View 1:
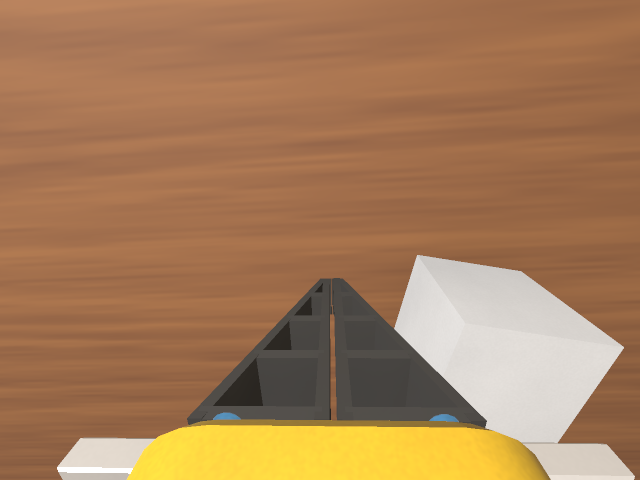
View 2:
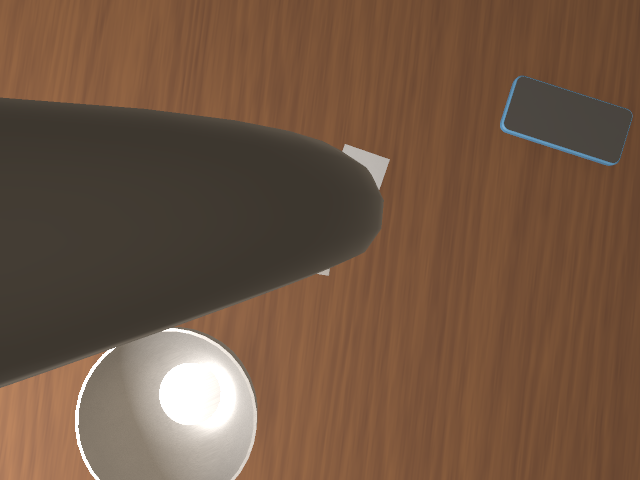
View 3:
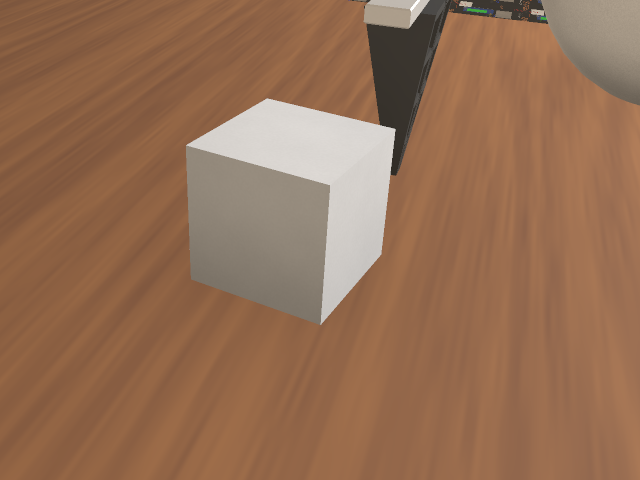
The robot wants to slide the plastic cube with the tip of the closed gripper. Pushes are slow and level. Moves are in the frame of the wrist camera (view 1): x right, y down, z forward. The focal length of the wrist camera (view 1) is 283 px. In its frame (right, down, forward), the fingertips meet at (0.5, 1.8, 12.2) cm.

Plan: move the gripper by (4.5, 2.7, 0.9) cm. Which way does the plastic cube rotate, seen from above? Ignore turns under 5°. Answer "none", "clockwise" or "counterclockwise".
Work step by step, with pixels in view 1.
The push goes from (331, 282) to (427, 338).
In view 1, it goes mostly right.
The center of mass is at (476, 342). Projected to the push's height, it's at (466, 328).
The push's line passes below the center of mass.
Pushing right, below the center of mass, turns it counterclockwise.
Answer: counterclockwise
